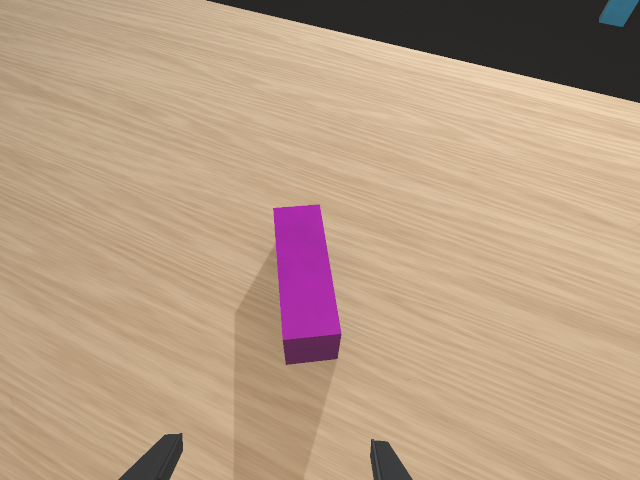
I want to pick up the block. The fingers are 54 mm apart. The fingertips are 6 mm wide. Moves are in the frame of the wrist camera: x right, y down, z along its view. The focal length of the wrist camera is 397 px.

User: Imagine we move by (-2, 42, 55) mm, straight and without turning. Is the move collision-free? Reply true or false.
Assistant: true

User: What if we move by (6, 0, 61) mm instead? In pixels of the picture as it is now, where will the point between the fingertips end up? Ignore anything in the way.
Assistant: (306, 373)

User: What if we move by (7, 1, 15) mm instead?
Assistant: (304, 423)

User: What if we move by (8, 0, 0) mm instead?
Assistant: (305, 444)
